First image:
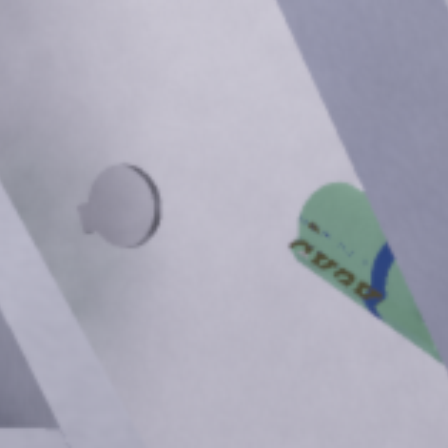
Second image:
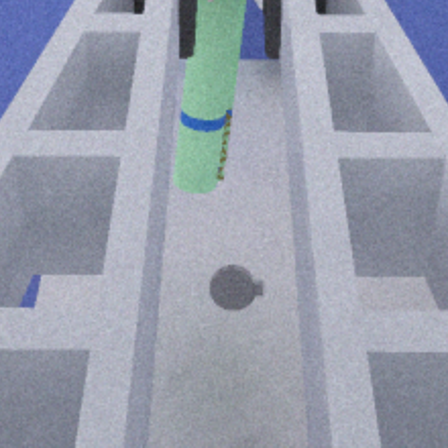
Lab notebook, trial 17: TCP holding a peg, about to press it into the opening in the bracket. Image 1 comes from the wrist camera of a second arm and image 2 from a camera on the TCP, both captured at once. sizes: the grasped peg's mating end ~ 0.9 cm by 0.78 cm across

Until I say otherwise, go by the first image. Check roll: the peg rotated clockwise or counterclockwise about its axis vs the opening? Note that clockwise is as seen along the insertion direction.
counterclockwise
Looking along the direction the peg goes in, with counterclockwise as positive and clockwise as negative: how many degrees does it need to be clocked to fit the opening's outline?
-25.1°
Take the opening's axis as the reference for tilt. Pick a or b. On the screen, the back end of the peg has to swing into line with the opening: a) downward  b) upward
b
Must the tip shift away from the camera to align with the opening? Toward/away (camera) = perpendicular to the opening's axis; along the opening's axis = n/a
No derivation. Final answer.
no
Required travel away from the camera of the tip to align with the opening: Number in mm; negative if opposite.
-8.0
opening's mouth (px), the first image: (125, 205)
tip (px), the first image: (332, 220)
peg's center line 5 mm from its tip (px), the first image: (365, 241)
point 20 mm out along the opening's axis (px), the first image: (230, 203)
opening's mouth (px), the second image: (233, 287)
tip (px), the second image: (195, 181)
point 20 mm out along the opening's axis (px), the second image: (236, 218)
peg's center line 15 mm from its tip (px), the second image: (204, 100)
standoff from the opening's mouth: 24.8 mm
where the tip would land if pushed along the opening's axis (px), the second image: (194, 268)
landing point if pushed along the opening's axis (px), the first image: (191, 221)
